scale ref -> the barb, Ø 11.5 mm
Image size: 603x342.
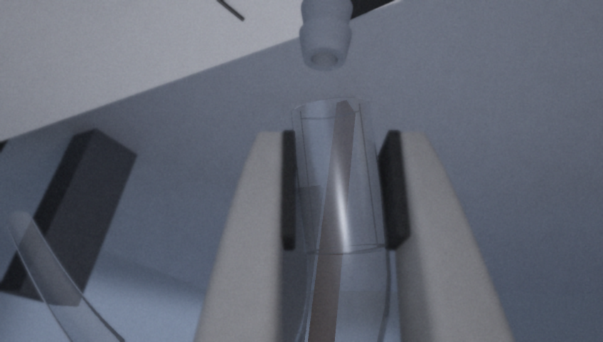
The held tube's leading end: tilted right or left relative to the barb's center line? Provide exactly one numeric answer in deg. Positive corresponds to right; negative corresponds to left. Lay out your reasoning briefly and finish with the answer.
Leading end at [329, 109]
20 mm back along its center line: [341, 210]
If it were straight, that would be at [326, 208]
The difference has a component of 16.4 px right
At about 5.37 px/mm, that's 16.4 / 5.37 = 3.1 mm
Its rear end leans asin(3.1 / 20) = 9° that way, so its leading end points left
So: -9
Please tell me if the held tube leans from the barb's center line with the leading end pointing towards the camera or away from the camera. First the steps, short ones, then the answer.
If it were straight, the held tube would be seen about 64° from end-on
It's seen about 75° from end-on
Its rear end leans 75 - 64 = 11° away from the camera, so its leading end points towards the camera
So: towards
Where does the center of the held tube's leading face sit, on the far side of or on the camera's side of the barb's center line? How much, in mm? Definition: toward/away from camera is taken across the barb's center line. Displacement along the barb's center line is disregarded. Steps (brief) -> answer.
Leading end at [329, 109], barb at [324, 59]
Gap along the axis ≈ 12.3 mm
Pushed straight on, it lands at [331, 55]
Its miss has a component of 5.0 px towards the camera
Scale that way ≈ 2.73 px/mm
Offset = 5.0 / 2.73 = 1.8 mm
So: camera's side, 1.8 mm
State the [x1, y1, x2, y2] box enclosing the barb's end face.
[303, 47, 345, 71]
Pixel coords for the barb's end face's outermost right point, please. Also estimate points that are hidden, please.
[345, 60]
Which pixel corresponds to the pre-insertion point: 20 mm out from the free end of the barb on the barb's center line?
[320, 149]
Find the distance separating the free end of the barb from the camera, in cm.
8.8 cm
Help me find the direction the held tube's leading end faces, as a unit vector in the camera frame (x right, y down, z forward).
[-0.11, -0.99, 0.12]
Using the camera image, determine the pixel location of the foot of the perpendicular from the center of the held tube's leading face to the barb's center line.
[322, 113]
